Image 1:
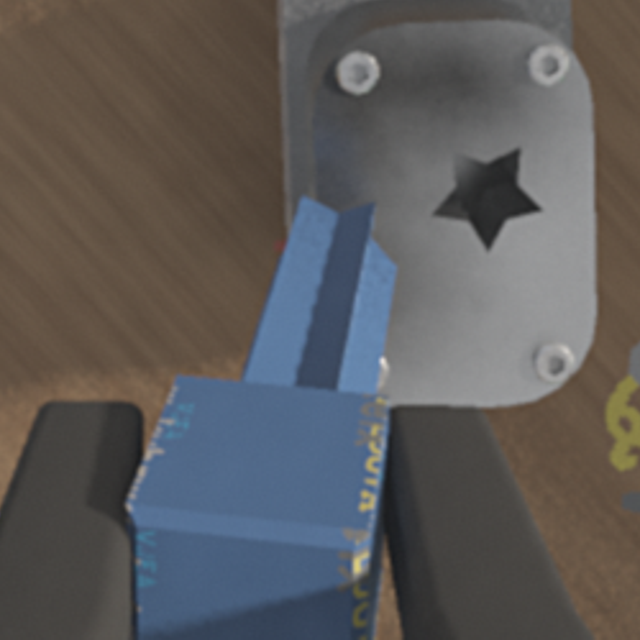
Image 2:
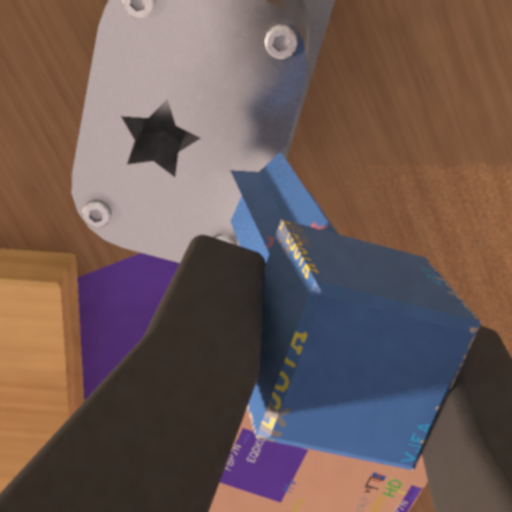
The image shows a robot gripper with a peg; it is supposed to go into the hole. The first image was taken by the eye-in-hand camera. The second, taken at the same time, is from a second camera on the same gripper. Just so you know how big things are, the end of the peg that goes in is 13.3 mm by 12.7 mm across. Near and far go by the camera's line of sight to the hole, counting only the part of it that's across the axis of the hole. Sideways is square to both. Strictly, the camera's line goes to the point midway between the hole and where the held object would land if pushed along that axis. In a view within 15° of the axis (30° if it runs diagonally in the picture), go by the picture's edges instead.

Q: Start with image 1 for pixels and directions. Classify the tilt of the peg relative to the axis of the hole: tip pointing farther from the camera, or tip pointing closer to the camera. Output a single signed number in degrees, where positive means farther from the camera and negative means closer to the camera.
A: -5
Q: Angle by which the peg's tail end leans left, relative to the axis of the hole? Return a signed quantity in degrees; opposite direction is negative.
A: 13
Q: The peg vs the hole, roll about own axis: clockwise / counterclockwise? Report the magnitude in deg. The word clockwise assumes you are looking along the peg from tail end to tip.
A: Clockwise, 3 degrees
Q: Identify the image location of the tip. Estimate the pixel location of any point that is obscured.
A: (338, 242)
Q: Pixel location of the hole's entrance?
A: (487, 195)
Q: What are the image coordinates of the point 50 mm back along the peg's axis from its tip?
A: (270, 517)
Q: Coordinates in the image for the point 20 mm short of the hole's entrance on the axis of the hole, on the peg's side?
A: (517, 245)
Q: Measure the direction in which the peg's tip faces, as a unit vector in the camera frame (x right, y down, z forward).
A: [0.16, -0.27, 0.95]
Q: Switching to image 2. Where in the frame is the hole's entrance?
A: (158, 139)
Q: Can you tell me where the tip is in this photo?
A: (265, 193)
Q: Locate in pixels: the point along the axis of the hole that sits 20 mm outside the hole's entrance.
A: (139, 187)
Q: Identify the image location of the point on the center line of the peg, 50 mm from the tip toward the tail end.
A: (338, 328)
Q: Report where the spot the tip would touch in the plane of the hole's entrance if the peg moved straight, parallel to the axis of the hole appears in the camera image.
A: (269, 163)
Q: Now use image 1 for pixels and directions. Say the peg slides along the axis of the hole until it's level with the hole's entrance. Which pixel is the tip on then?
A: (331, 211)
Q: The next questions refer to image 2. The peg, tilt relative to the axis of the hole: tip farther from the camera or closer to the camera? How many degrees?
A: Farther, 9 degrees
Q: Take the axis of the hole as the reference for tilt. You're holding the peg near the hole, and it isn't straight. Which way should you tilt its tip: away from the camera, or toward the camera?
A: toward
